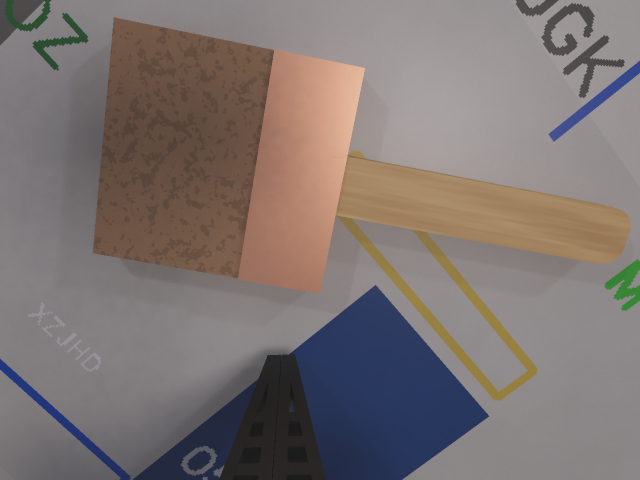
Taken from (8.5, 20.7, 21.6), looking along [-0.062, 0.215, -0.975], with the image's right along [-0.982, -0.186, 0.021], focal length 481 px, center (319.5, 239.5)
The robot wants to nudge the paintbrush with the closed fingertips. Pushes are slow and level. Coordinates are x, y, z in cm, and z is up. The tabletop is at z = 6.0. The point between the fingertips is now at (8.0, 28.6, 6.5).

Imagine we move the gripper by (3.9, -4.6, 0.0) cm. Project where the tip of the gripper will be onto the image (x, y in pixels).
(184, 210)

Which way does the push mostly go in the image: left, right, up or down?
up

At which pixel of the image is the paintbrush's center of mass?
(308, 178)

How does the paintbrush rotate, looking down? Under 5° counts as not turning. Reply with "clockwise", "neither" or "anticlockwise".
clockwise

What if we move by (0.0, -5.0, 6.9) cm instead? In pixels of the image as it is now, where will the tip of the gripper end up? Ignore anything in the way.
(307, 291)
